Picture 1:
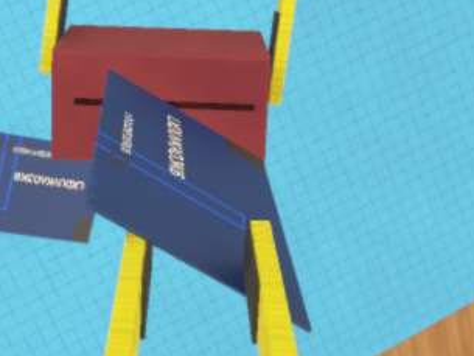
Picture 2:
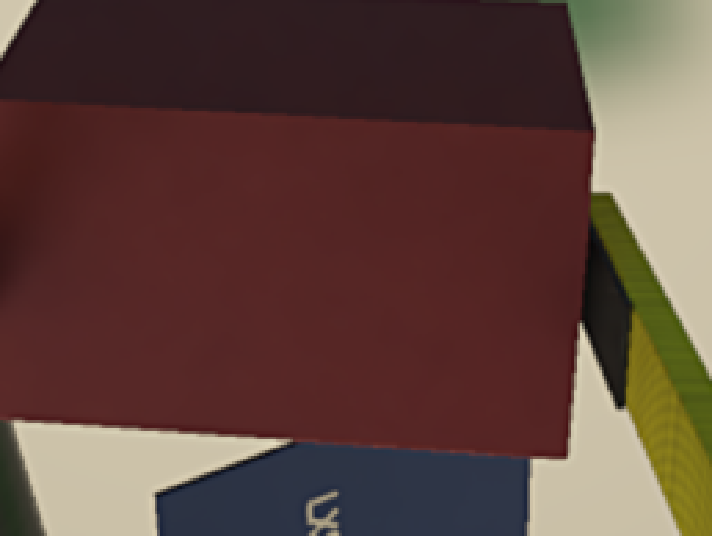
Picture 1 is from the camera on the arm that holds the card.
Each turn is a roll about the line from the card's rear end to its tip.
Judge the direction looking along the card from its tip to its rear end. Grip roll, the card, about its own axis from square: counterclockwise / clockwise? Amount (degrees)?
counterclockwise, 31 degrees
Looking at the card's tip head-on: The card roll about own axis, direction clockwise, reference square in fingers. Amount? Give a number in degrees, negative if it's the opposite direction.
-31
